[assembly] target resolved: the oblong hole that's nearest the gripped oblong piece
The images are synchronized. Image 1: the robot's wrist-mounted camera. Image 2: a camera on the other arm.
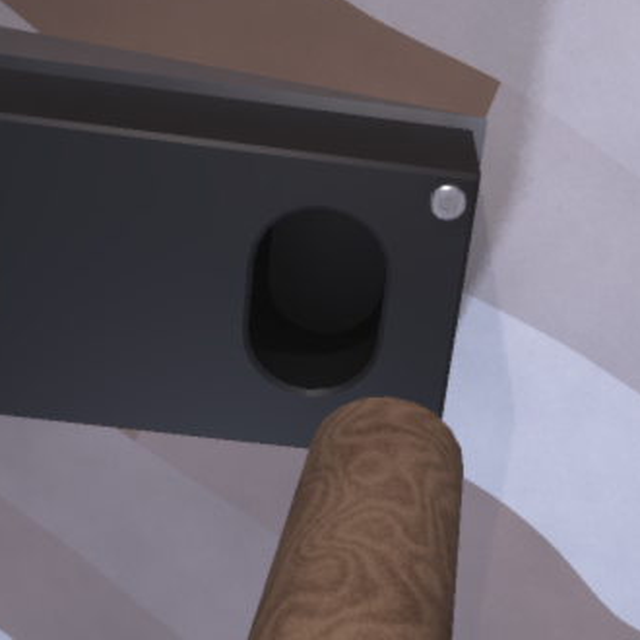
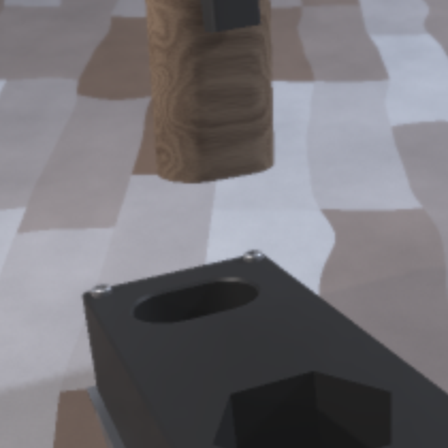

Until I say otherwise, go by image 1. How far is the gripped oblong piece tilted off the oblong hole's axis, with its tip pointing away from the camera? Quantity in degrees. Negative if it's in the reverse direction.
-3
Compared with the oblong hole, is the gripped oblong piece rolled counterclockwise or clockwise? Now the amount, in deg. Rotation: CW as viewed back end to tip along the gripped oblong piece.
Counterclockwise, 5°
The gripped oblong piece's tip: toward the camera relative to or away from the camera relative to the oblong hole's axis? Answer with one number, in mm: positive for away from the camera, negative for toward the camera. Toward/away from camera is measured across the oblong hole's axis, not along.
16
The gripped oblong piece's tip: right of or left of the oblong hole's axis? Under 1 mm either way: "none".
Right
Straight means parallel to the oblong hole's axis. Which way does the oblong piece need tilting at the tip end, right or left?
Left
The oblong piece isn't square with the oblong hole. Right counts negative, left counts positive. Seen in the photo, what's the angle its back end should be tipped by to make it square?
-4°
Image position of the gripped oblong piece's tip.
(385, 497)
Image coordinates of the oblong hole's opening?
(315, 304)
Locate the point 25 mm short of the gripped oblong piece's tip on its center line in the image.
(363, 613)
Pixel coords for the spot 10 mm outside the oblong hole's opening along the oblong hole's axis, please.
(309, 327)
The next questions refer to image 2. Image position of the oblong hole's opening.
(195, 299)
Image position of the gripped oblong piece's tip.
(216, 167)
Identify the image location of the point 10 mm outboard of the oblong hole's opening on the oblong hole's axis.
(191, 267)
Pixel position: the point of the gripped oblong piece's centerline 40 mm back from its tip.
(210, 40)
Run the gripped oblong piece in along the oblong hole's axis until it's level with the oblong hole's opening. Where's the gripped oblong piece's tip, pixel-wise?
(228, 270)
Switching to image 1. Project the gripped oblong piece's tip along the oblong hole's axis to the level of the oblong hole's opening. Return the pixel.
(391, 389)
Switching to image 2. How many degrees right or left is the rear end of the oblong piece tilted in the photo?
4° right.
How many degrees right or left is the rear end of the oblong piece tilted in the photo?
4° right.
